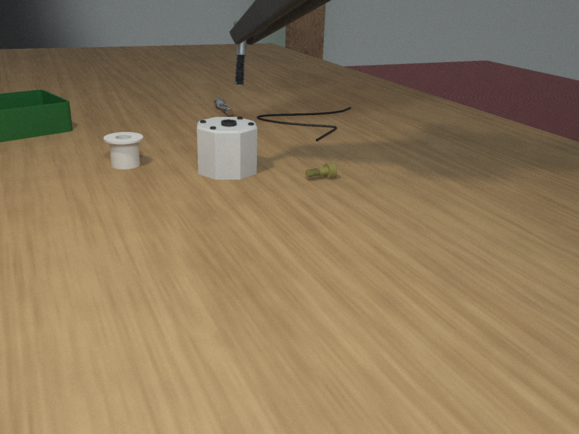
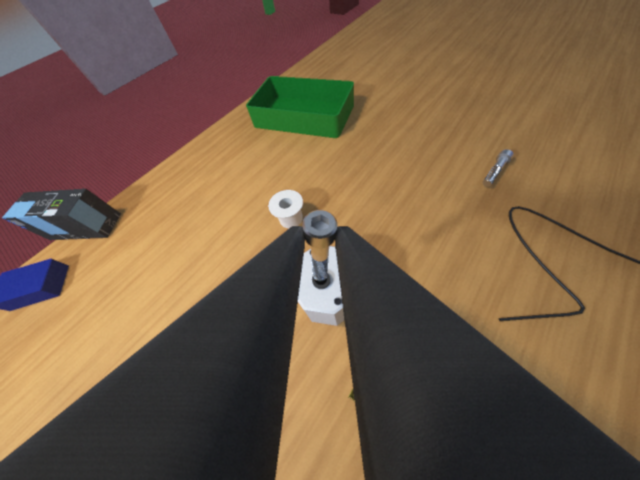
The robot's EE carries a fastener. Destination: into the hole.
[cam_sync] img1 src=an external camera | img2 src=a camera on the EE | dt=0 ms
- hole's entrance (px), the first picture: x=228, y=121
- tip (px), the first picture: x=239, y=84
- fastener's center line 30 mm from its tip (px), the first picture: x=240, y=52
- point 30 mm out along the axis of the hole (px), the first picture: x=228, y=90
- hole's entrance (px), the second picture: x=321, y=279
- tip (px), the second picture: x=319, y=273
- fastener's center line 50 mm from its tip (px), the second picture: x=319, y=231
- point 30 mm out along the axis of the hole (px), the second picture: x=316, y=263
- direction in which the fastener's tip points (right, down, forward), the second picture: [0.00, 0.51, 0.86]
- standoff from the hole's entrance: 36.1 mm
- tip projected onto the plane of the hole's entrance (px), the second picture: x=325, y=291
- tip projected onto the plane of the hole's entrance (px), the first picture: x=239, y=122
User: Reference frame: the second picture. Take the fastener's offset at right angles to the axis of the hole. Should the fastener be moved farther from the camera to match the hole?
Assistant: Yes
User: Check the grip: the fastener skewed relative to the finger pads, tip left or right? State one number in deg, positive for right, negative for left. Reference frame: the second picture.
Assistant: 0
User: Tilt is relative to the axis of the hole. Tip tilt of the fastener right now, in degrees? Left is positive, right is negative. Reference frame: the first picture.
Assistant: +3°
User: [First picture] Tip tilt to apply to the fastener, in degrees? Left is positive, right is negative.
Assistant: -3°
